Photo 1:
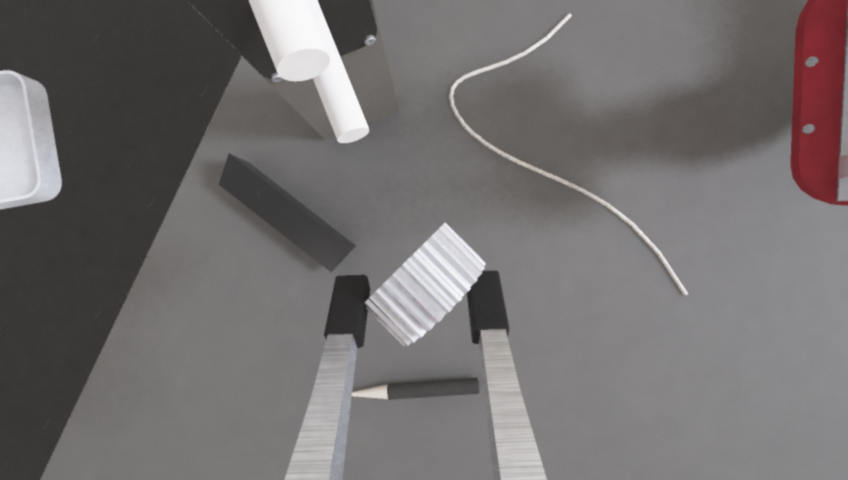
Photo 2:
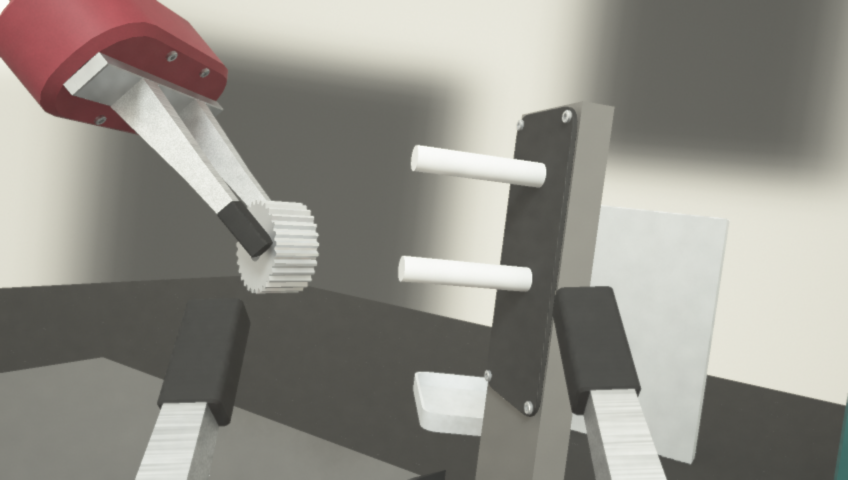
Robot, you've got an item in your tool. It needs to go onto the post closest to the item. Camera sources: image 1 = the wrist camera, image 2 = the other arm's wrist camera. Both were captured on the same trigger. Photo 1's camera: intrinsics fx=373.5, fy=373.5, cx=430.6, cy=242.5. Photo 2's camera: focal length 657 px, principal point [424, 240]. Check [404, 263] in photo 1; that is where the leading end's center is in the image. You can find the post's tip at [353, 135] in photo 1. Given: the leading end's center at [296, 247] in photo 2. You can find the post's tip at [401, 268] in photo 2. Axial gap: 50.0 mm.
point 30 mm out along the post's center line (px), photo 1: [384, 211]
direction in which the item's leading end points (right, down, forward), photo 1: [-0.70, -0.71, -0.01]
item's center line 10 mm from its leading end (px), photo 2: [275, 247]
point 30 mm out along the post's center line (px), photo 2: [338, 263]
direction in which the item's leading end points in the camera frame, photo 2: [0.78, 0.03, 0.63]
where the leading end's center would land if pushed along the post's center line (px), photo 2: [403, 257]
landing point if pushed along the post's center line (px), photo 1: [351, 130]
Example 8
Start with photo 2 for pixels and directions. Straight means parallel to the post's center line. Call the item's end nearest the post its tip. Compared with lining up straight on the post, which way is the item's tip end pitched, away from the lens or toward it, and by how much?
Away from the lens, 22.6°
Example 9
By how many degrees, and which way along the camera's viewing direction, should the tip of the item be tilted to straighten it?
22.6° toward the camera
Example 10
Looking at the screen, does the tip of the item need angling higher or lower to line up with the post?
Lower
